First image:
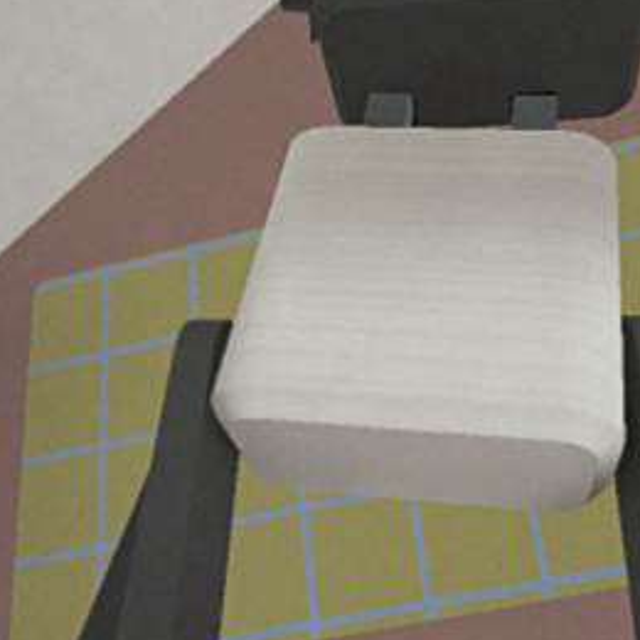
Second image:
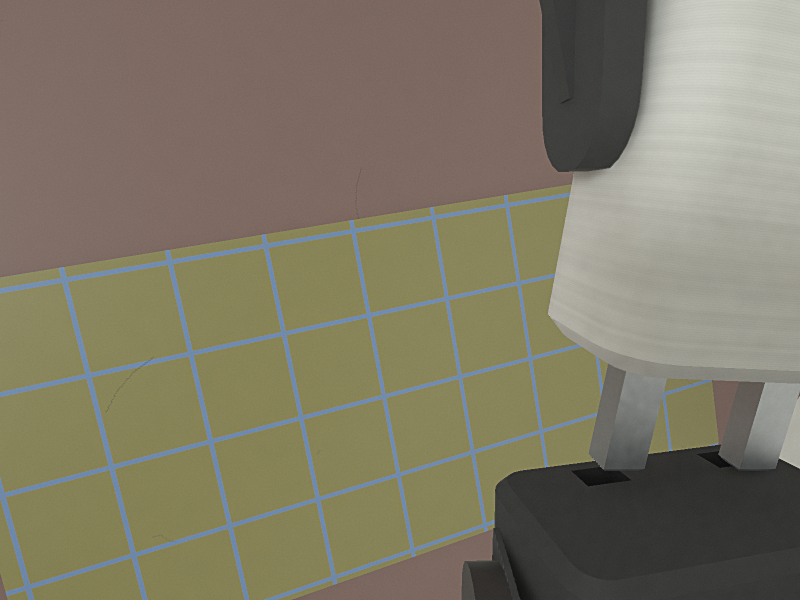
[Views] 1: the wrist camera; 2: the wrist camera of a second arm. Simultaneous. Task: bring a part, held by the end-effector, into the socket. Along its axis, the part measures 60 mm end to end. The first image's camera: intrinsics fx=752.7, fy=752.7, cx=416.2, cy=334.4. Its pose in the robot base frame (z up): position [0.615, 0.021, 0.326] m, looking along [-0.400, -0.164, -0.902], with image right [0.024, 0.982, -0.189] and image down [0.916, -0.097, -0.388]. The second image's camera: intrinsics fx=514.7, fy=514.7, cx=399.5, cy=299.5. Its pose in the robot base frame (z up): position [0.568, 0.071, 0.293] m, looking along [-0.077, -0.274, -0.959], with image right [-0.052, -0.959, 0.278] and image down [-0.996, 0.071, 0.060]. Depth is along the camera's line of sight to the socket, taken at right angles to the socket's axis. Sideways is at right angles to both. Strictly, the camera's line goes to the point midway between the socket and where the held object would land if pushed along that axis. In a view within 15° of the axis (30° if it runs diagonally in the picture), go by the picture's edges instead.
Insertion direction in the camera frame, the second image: [0.03, 0.99, 0.16]
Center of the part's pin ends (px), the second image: [682, 464]
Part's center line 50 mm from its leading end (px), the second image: [778, 104]
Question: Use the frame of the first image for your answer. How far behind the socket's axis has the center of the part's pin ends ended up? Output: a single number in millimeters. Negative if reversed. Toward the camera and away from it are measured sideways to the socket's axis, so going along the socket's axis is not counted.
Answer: -3
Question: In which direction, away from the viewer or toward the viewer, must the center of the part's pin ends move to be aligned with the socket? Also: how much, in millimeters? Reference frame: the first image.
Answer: Away, 3 mm
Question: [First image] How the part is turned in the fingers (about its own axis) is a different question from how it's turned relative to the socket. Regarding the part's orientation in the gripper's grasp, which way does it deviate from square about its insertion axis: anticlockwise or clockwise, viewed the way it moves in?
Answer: Anticlockwise
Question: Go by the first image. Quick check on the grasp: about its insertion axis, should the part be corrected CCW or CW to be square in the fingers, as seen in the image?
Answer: CW
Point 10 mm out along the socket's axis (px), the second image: [669, 404]
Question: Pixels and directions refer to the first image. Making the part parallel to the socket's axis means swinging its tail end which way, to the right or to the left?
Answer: Right
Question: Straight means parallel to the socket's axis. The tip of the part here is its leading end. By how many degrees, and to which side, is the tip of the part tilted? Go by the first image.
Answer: 7.1° to the right
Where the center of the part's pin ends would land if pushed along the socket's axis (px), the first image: [462, 94]
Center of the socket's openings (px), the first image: [463, 109]
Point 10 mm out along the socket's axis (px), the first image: [465, 158]
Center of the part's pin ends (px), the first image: [462, 103]
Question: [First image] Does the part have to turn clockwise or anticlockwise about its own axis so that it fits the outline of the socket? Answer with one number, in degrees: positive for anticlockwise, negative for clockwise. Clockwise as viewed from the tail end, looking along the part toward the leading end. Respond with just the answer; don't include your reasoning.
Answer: 0.9
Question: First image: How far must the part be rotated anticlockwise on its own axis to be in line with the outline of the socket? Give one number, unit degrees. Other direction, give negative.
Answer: 0.9
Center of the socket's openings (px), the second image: [665, 466]
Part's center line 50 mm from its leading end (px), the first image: [423, 386]
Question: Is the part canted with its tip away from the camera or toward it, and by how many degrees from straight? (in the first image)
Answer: Tip away from the camera, 5.3°
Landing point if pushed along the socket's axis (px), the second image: [681, 477]
